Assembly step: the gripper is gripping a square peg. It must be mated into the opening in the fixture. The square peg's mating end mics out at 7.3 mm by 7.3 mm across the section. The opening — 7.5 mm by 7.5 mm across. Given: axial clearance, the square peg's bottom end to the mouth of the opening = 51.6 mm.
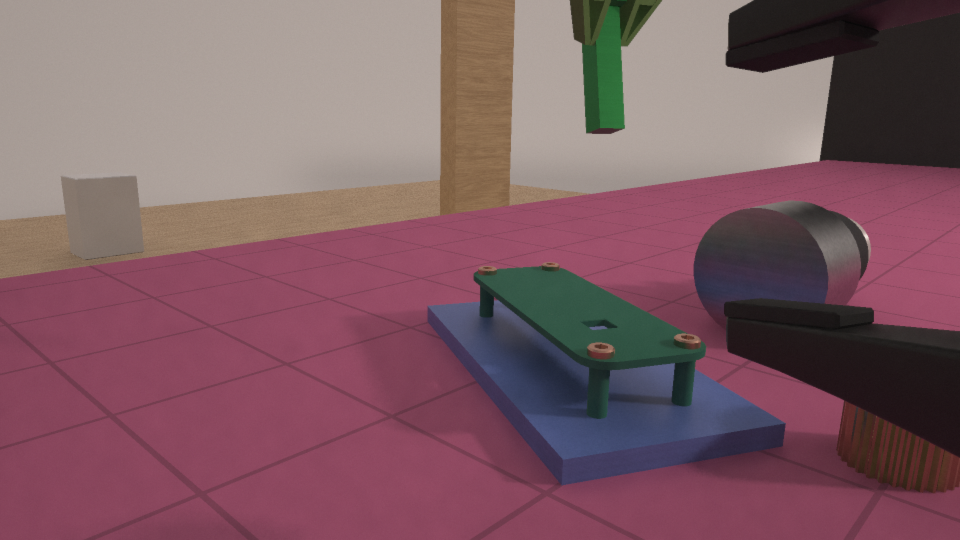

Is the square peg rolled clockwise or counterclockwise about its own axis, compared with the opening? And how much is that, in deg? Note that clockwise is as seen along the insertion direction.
counterclockwise, 1.7°
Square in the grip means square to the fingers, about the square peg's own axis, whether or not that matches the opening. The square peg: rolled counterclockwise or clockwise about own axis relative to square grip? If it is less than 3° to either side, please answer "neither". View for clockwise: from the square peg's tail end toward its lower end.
clockwise
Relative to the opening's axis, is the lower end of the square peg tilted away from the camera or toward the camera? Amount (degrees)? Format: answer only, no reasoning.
toward, 12.5°
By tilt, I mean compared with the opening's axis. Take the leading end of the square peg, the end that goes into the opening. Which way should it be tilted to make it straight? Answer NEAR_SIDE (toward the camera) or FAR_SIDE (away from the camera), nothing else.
FAR_SIDE
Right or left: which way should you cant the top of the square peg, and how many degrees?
Right, 6.2 degrees
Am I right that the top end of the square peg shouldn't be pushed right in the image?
No
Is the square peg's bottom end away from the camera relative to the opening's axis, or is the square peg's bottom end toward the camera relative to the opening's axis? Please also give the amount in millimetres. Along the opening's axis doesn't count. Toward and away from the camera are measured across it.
away, 3.9 mm
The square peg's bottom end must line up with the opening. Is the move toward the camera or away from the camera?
toward
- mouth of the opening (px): (598, 324)
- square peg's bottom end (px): (605, 131)
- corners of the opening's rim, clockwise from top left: (580, 321), (604, 319), (618, 327), (593, 329)
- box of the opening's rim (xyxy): [580, 319, 618, 329]
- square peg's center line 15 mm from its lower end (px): (602, 73)
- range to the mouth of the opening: 18.7 cm
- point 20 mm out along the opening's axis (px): (603, 252)
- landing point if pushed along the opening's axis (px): (593, 319)
